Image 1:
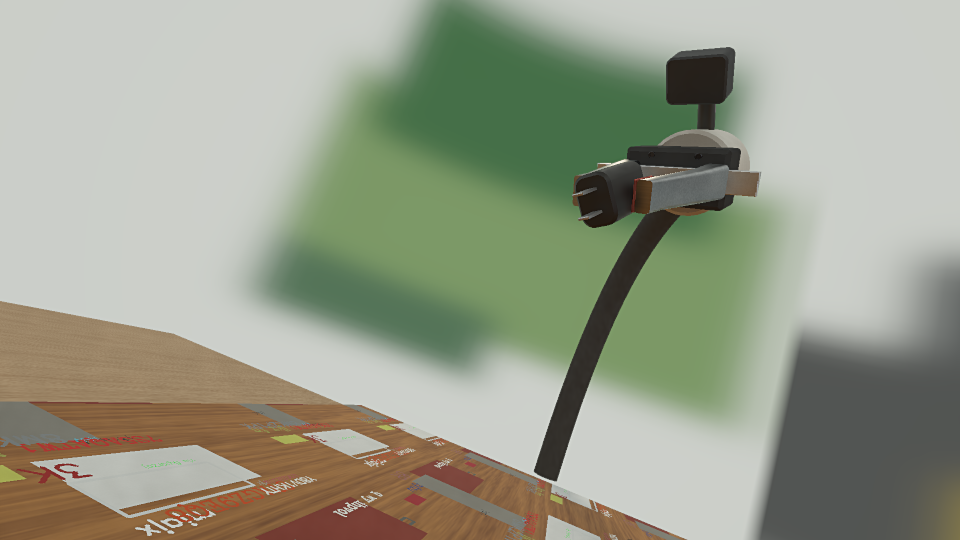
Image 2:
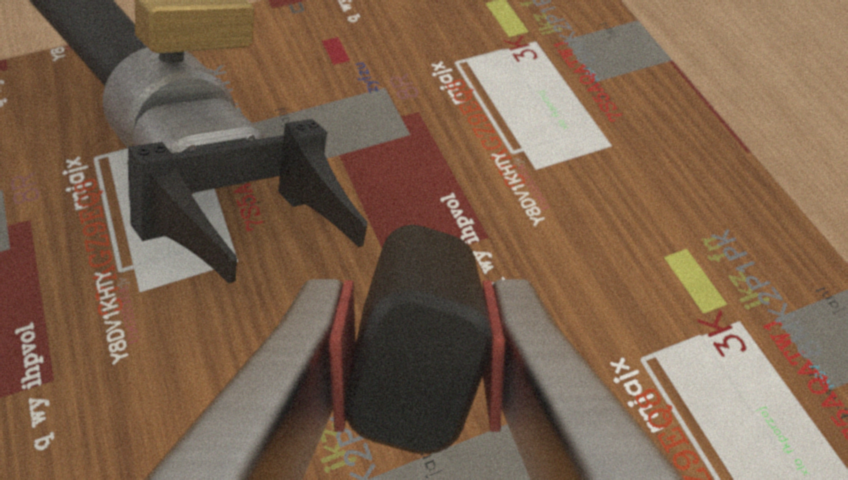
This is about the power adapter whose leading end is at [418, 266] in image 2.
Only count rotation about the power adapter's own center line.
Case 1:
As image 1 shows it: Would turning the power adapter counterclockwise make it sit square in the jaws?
No
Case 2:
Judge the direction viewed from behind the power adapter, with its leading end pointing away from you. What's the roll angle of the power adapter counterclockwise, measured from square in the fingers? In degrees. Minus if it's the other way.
-18
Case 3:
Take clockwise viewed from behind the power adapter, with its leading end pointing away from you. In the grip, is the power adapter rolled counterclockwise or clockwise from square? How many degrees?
Clockwise, 18 degrees
